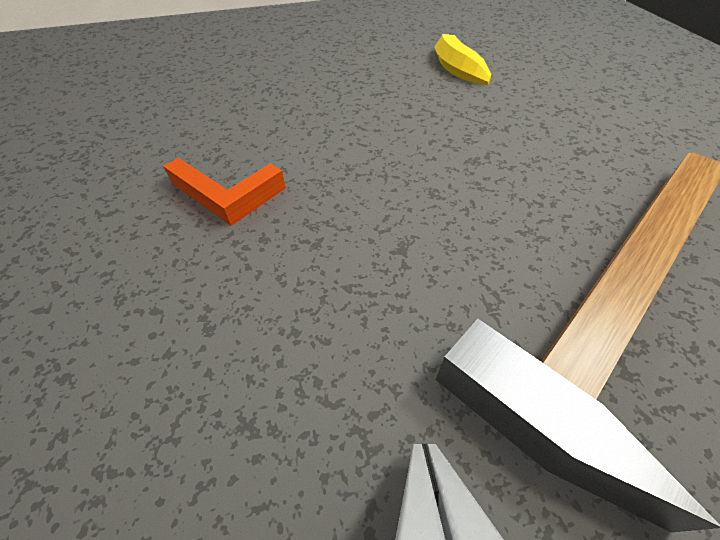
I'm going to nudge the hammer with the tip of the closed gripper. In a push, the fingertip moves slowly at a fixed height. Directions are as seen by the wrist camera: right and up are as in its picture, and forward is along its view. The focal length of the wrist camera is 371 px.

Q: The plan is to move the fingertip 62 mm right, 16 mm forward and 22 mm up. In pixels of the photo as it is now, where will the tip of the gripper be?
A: (541, 396)

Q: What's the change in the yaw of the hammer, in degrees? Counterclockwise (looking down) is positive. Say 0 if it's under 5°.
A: 0

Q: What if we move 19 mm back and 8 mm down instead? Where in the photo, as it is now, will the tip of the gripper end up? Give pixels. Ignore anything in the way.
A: (431, 495)
